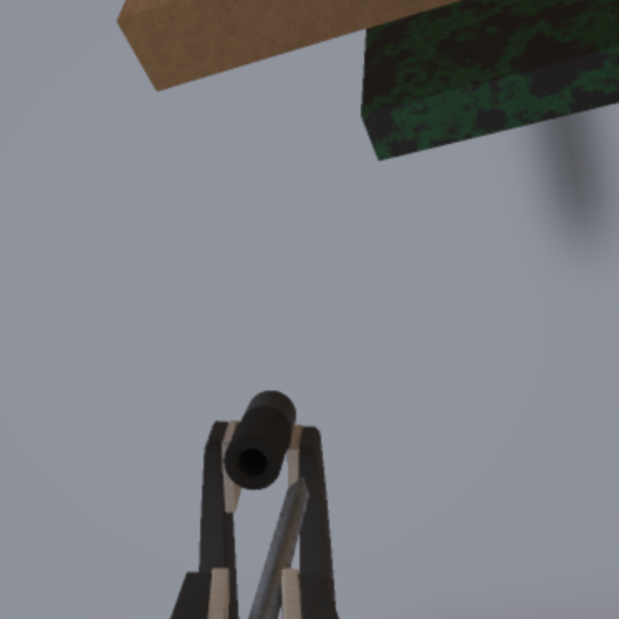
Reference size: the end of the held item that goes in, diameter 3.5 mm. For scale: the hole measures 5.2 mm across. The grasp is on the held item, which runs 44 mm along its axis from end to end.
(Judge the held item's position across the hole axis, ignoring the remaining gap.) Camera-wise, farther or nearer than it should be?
Nearer

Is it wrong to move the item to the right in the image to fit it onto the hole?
Yes

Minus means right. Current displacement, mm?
-8.6 mm

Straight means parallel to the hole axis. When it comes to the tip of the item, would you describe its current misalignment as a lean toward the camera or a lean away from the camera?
Toward

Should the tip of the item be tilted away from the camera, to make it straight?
Yes

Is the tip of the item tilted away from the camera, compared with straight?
No
